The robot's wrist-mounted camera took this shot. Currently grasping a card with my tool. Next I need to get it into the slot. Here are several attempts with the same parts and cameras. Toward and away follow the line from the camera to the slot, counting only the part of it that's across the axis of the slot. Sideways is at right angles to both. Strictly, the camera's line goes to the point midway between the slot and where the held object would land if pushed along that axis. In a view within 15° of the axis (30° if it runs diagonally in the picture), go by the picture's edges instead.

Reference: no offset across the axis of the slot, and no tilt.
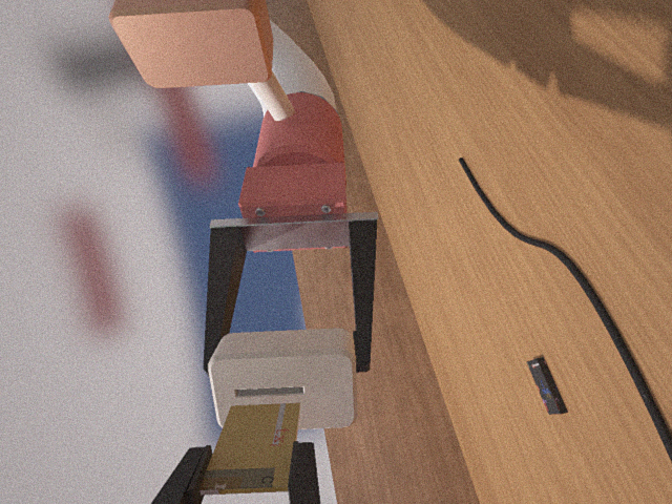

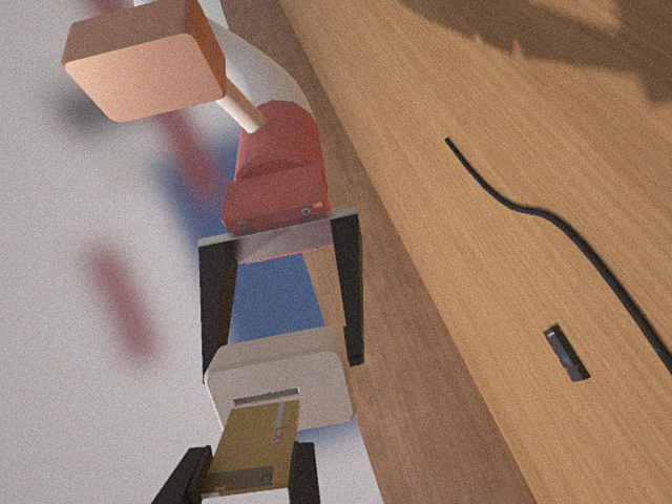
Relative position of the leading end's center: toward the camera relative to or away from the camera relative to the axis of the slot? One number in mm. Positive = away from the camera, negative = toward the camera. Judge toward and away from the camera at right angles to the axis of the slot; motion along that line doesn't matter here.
-4.4

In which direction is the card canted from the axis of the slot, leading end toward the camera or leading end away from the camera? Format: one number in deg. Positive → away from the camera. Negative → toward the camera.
0

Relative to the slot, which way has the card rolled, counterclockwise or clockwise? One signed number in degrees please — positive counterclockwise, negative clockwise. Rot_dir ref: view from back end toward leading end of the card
-3
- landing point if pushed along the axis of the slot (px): (270, 387)

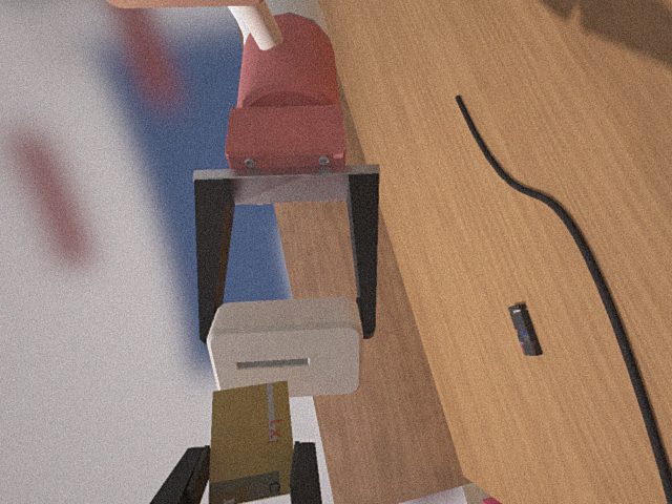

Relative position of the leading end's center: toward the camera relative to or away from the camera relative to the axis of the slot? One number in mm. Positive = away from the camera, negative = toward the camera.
1.8

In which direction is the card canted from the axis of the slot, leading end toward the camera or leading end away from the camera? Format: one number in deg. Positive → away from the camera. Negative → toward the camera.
-19

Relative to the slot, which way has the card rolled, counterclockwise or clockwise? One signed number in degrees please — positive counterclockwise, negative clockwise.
-2
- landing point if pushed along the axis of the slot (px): (254, 366)

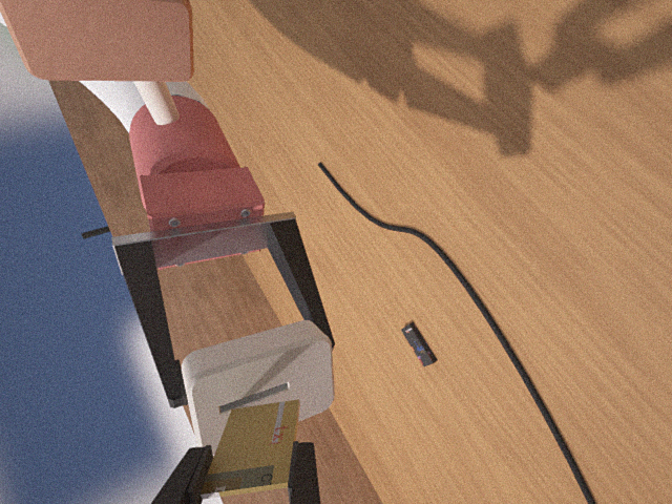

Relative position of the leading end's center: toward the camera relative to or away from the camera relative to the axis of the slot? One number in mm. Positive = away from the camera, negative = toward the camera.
1.1

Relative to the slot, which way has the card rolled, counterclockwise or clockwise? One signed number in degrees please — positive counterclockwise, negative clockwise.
7
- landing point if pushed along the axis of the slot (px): (261, 397)

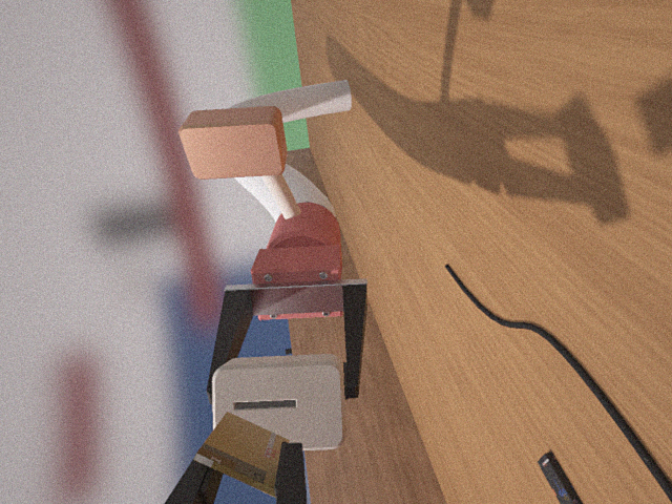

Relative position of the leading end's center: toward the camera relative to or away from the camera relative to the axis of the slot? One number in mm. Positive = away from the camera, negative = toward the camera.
0.9

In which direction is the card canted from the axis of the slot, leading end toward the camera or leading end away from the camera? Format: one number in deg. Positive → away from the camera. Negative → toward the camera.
2

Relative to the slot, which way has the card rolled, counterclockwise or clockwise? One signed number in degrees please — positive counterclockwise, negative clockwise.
-27
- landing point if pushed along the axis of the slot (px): (268, 409)

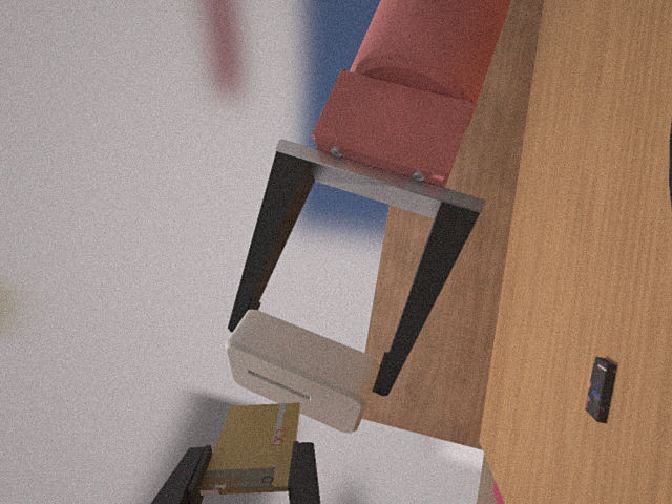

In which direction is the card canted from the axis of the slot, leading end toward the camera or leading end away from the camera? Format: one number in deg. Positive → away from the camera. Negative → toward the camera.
33

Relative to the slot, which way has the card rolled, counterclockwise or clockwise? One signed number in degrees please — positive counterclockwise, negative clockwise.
14
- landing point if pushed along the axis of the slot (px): (277, 384)

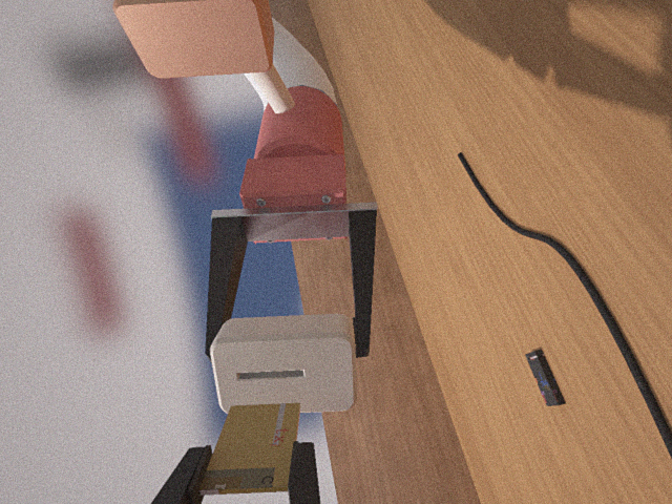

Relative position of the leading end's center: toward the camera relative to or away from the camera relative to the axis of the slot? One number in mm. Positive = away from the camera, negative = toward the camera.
4.2

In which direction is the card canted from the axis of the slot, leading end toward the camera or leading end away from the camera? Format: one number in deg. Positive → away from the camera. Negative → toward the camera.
0

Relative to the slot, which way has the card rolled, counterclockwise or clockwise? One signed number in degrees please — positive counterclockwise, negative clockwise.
0
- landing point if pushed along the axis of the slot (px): (271, 385)

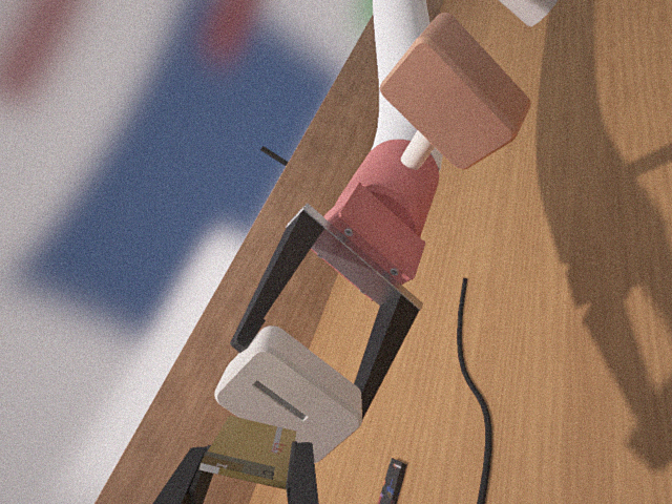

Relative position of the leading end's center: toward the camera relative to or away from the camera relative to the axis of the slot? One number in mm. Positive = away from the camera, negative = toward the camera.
-0.6

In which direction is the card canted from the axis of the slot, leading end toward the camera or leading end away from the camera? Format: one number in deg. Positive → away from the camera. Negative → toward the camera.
22

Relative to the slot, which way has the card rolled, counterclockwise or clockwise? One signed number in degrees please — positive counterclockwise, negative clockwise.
27
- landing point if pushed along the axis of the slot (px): (270, 397)
